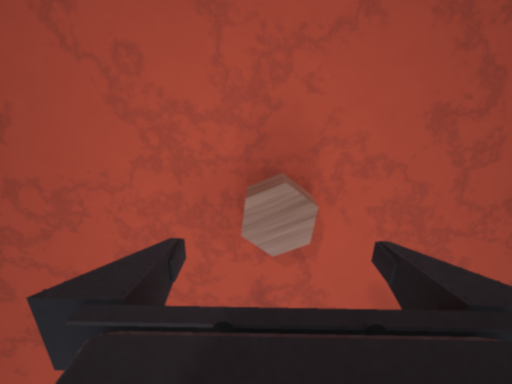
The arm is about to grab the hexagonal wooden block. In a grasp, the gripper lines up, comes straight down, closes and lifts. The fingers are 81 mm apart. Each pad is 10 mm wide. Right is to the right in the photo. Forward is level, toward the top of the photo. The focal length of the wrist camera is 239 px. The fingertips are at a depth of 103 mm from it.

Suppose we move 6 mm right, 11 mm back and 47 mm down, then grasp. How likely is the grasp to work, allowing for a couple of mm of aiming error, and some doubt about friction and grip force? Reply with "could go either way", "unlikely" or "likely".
could go either way
